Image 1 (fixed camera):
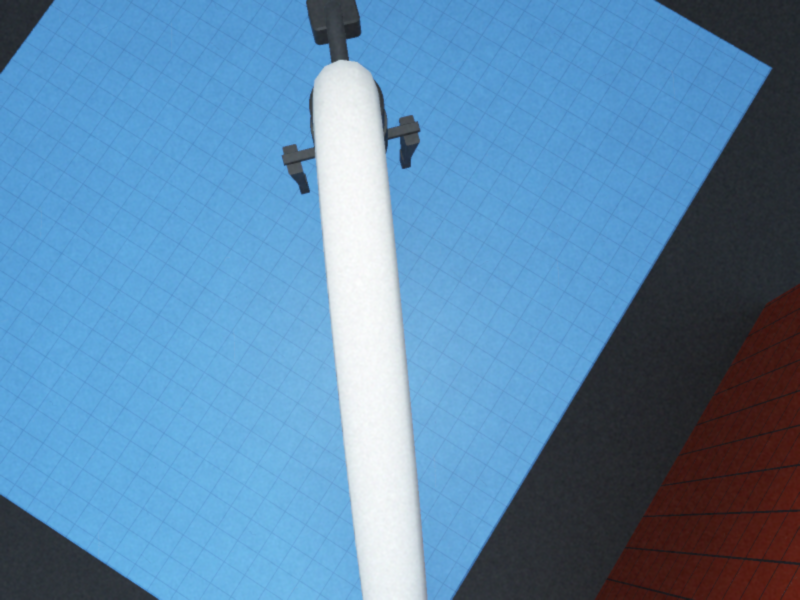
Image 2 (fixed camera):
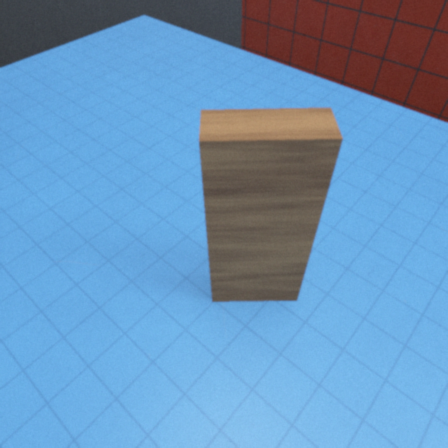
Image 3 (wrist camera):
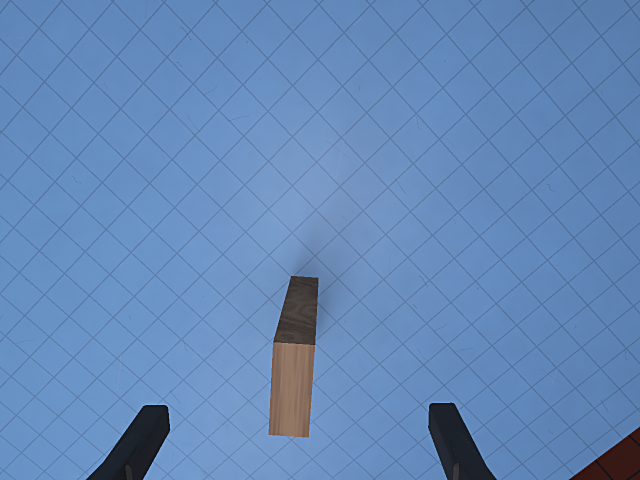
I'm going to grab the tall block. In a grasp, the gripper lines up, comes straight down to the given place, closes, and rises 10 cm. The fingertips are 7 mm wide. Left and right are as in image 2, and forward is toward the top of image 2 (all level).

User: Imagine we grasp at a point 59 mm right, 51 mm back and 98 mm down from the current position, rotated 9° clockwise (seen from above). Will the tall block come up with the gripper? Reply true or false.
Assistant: false
